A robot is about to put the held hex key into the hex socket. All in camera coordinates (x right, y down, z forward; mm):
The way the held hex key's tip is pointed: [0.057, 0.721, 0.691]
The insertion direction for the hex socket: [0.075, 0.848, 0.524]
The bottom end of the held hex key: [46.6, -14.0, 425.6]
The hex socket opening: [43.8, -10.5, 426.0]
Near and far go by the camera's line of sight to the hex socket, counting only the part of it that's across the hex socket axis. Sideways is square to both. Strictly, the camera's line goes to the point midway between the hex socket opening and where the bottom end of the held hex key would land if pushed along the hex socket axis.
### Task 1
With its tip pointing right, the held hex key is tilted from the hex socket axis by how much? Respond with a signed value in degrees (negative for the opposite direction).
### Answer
-2
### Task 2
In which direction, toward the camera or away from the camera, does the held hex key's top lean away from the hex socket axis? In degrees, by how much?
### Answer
Toward, 12°
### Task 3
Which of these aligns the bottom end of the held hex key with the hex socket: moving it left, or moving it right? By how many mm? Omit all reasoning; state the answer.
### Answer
Left, 3 mm
